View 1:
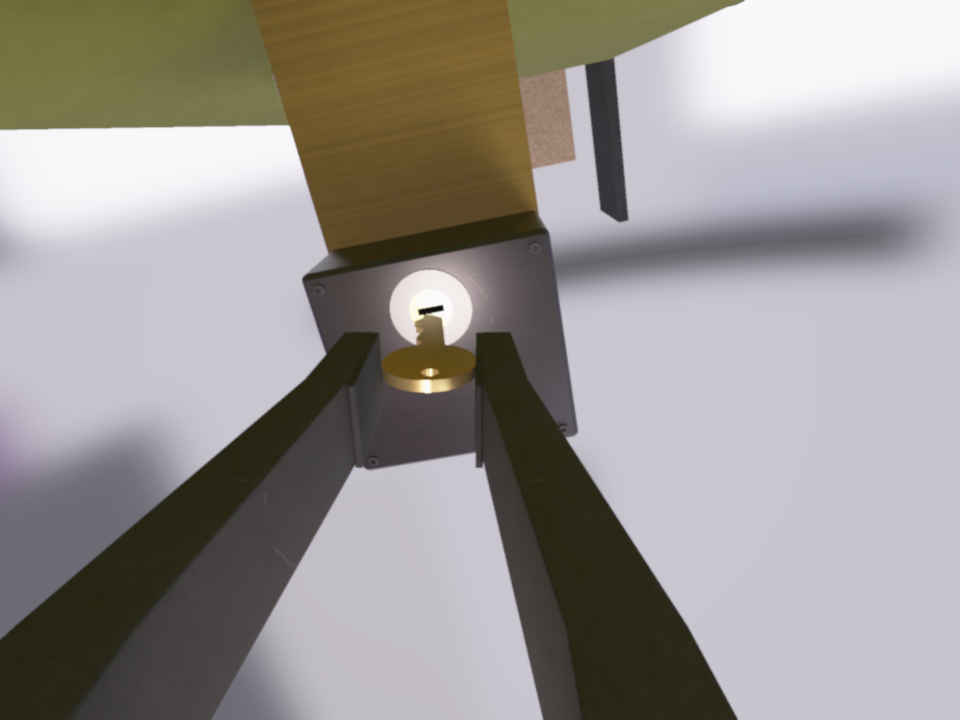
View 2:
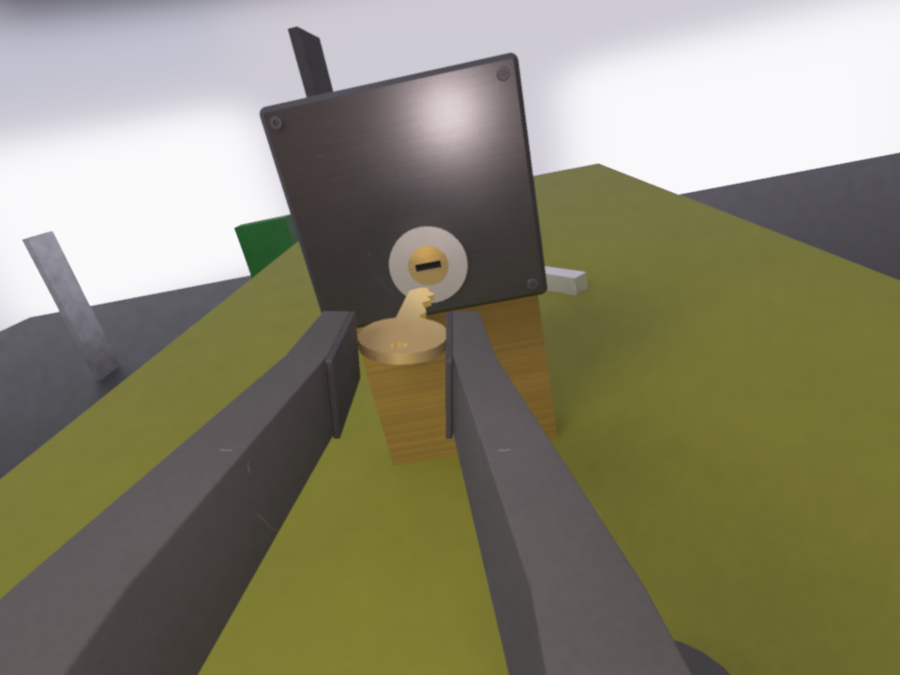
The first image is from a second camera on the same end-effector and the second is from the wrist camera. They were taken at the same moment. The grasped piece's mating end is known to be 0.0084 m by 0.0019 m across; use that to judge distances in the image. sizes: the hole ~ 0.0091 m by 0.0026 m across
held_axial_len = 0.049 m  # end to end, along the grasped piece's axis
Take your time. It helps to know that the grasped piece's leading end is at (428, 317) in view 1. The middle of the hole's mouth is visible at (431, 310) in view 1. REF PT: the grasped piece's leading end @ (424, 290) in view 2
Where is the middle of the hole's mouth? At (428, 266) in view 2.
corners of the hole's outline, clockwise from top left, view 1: (416, 308), (443, 303), (445, 311), (418, 316)
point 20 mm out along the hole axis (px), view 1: (425, 330)
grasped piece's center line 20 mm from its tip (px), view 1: (429, 340)
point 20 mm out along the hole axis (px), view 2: (425, 283)
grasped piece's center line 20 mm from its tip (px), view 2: (414, 313)
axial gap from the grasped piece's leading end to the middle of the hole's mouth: 17.6 mm
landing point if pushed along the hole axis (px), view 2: (426, 275)
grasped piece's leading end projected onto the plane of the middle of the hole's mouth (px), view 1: (432, 300)
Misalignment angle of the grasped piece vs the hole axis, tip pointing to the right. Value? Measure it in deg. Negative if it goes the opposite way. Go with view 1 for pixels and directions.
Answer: -5
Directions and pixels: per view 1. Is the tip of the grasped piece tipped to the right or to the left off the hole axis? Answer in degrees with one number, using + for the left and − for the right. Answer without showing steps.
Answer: 5
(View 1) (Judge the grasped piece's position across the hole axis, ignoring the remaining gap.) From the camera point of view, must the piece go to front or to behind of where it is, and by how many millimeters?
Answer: To behind, 3.4 mm
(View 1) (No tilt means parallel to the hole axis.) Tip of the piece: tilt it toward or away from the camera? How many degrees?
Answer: Toward, 2°
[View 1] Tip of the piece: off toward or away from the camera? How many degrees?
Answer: Away, 2°
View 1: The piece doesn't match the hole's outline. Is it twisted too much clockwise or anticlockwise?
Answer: clockwise
